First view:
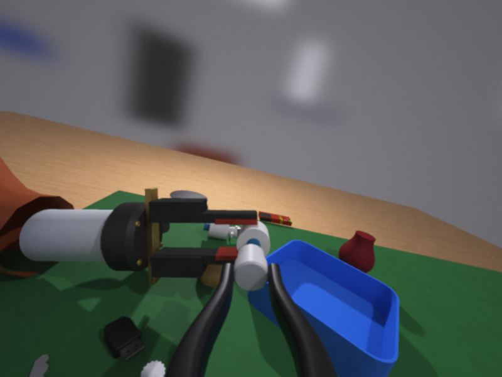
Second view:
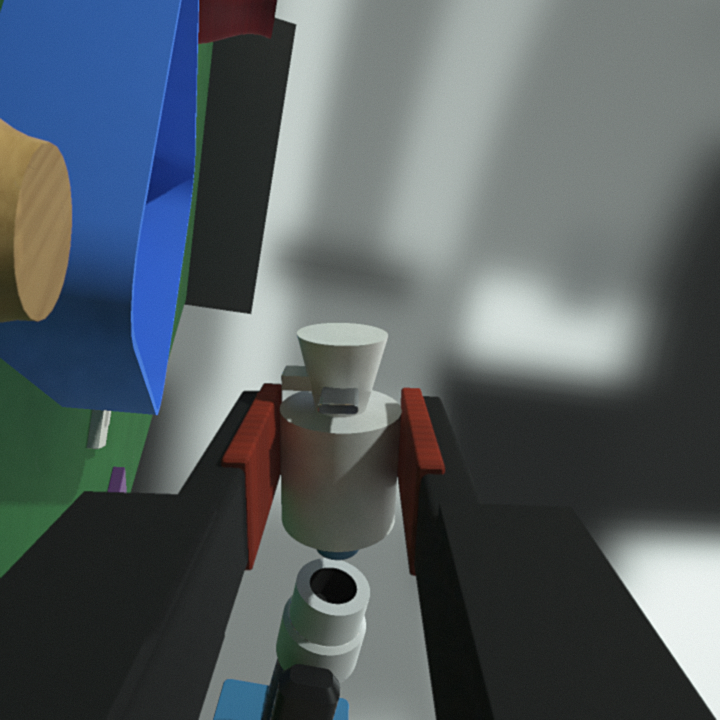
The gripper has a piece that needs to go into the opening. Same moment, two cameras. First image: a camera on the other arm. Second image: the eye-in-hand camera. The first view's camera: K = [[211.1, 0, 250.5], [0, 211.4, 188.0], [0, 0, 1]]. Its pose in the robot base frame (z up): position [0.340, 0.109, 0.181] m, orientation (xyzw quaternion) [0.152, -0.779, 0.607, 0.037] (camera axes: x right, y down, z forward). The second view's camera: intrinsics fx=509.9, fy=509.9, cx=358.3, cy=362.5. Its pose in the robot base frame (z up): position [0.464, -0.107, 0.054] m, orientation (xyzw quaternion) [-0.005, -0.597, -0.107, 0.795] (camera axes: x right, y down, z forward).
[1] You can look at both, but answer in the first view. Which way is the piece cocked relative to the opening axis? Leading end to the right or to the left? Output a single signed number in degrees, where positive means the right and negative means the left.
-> -1
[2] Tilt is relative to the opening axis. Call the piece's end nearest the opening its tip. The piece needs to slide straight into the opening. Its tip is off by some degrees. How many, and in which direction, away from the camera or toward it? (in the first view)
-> 11 degrees, toward the camera.
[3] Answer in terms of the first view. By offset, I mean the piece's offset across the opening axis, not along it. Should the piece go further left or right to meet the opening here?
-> left
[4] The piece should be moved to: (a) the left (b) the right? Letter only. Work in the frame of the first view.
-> a
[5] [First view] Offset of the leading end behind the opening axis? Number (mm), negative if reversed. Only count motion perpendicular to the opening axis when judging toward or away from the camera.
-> 1
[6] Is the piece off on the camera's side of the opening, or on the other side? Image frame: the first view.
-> the other side
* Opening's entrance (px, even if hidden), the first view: (250, 255)
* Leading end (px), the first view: (253, 249)
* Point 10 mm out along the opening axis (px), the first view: (250, 248)
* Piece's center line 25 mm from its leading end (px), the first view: (253, 239)
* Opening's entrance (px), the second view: (333, 585)
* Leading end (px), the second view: (337, 545)
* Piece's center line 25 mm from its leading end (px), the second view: (339, 459)
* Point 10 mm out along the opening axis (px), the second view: (341, 554)
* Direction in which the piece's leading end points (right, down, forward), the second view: [-0.03, 0.95, 0.30]
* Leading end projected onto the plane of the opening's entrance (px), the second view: (329, 578)
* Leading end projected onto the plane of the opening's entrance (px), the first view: (253, 257)
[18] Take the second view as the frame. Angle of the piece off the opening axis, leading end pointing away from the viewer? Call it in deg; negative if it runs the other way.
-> 0
